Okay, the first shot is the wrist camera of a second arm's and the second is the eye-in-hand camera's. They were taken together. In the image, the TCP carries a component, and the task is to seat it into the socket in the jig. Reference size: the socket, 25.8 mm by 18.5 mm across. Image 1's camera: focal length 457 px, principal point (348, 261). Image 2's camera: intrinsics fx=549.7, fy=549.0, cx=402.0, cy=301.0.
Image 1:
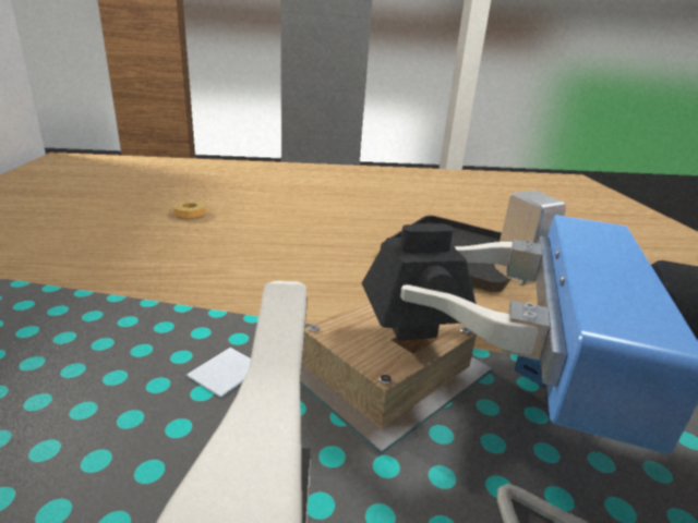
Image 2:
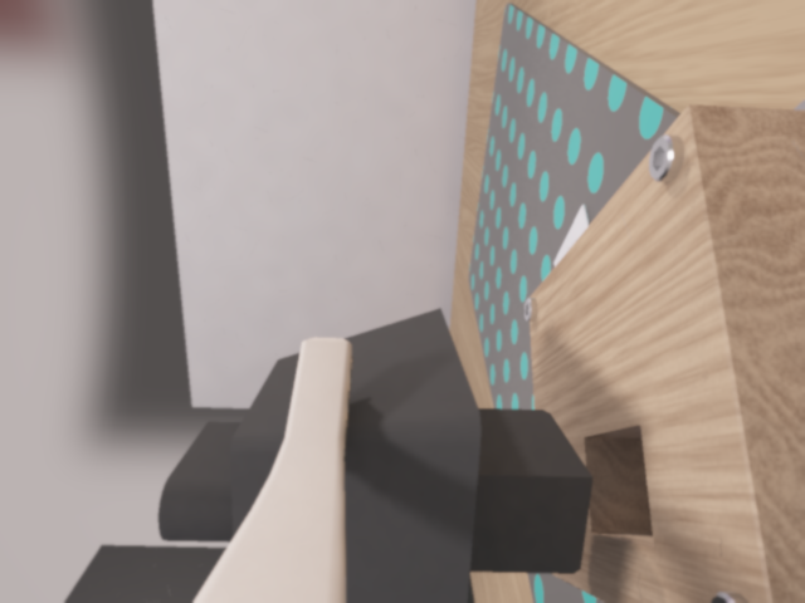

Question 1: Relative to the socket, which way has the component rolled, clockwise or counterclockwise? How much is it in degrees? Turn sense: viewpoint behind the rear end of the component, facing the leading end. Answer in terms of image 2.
Clockwise, 32°
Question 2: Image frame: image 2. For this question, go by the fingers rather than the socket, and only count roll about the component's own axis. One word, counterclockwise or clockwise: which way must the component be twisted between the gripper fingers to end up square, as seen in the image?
clockwise
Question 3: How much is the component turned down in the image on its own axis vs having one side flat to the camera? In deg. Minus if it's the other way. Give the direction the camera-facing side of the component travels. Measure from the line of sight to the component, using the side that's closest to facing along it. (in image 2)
31
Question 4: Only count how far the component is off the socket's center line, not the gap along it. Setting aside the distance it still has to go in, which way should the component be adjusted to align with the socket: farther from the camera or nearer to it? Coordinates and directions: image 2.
Nearer
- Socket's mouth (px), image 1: (415, 339)
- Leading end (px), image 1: (412, 331)
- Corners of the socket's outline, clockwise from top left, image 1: (390, 339), (416, 325), (439, 338), (413, 354)
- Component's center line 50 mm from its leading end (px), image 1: (423, 258)
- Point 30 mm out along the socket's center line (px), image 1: (421, 297)
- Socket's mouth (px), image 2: (613, 484)
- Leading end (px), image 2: (564, 483)
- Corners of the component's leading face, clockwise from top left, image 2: (550, 412), (593, 477), (580, 570), (541, 488)
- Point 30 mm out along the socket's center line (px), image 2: (447, 480)
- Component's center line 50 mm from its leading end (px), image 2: (293, 477)
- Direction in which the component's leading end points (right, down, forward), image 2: [1.00, 0.04, 0.03]
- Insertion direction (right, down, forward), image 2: [1.00, 0.04, 0.03]
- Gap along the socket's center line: 7.7 mm
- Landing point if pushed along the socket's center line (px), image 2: (605, 484)
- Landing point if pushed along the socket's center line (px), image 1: (411, 341)
